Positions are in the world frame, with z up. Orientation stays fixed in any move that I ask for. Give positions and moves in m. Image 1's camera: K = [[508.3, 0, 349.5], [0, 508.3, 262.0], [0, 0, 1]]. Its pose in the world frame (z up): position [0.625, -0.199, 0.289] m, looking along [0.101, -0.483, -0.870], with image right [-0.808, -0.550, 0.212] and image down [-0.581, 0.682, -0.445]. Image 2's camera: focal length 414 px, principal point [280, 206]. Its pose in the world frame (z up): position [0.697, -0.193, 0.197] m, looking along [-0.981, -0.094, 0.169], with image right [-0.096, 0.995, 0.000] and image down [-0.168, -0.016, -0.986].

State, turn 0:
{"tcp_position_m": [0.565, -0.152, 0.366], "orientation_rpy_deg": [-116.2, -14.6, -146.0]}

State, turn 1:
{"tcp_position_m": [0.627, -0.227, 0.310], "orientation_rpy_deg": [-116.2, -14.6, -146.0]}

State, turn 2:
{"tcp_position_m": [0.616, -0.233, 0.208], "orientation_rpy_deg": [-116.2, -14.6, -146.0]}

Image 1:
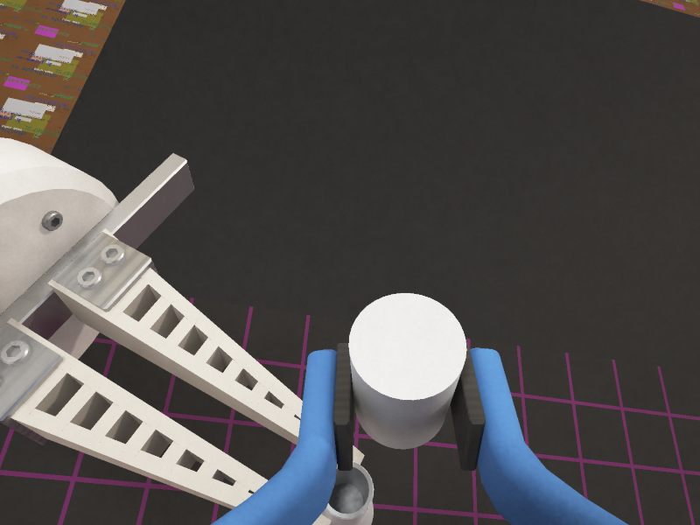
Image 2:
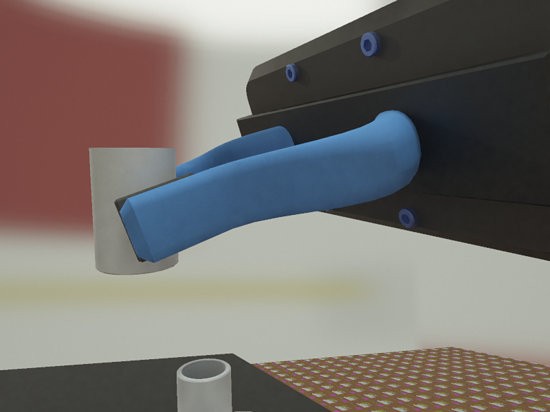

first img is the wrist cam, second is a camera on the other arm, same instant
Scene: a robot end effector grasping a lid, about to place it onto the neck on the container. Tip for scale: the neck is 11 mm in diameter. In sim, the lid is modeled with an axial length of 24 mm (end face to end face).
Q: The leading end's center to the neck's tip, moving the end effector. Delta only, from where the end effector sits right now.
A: [-0.003, 0.014, -0.021]
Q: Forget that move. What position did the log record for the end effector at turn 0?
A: [0.565, -0.152, 0.366]
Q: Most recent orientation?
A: [-116.2, -14.6, -146.0]
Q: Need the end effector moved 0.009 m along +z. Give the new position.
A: [0.616, -0.233, 0.217]
